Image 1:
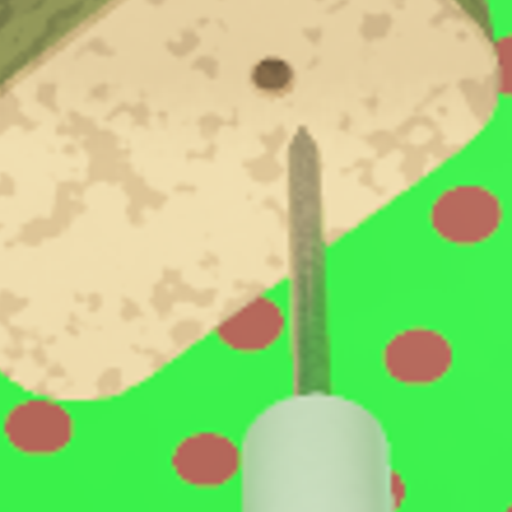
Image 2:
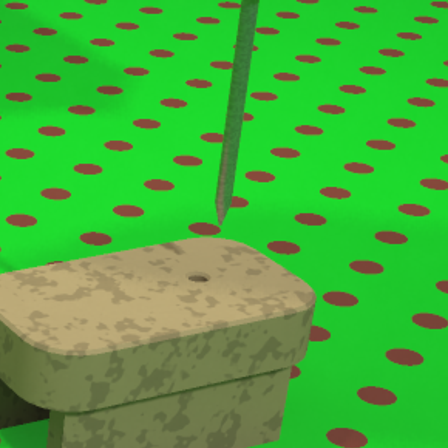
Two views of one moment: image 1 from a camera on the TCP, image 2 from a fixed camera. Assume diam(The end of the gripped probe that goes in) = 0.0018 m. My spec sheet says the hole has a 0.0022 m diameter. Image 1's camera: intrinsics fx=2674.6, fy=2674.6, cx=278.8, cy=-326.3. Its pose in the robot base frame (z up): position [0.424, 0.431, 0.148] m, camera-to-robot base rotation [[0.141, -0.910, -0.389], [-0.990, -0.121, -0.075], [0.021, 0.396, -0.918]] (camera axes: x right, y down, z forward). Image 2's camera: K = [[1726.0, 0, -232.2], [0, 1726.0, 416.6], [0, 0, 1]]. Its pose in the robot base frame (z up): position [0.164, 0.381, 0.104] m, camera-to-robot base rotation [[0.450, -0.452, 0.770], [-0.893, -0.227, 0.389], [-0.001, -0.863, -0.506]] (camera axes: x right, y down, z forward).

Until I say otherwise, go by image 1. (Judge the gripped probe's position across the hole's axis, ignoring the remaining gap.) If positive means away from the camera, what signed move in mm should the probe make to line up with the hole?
+0.7 mm
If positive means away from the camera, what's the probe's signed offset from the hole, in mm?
-0.7 mm
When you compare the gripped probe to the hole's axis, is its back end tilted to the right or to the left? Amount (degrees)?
Left, 0.4°
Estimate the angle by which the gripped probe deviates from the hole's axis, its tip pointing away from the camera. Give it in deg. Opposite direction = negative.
1.1
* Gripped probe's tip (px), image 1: (302, 126)
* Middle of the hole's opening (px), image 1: (271, 77)
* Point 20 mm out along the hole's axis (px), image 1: (278, 292)
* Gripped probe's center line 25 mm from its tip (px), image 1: (313, 419)
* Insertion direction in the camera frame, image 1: [-0.02, -0.40, 0.92]
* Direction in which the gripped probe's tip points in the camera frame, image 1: [-0.01, -0.38, 0.93]
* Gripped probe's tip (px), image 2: (220, 225)
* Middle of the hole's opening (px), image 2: (198, 276)
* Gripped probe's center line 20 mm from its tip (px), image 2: (243, 50)
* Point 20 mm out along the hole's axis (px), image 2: (221, 109)
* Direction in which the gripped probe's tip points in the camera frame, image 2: [0.00, 0.87, 0.49]
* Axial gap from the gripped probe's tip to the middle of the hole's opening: 0.63 cm
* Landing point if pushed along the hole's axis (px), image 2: (212, 275)
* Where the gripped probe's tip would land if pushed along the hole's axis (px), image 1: (298, 65)
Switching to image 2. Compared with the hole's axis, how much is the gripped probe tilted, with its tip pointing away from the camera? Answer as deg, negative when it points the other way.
-1.1
